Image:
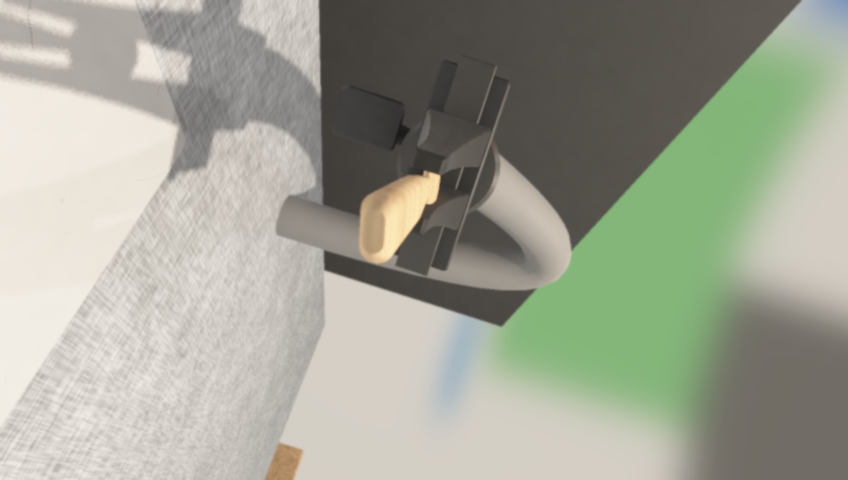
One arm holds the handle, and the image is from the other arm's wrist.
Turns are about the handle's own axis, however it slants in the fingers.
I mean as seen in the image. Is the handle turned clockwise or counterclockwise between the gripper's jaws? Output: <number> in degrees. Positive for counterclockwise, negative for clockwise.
13
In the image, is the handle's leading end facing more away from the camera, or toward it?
toward
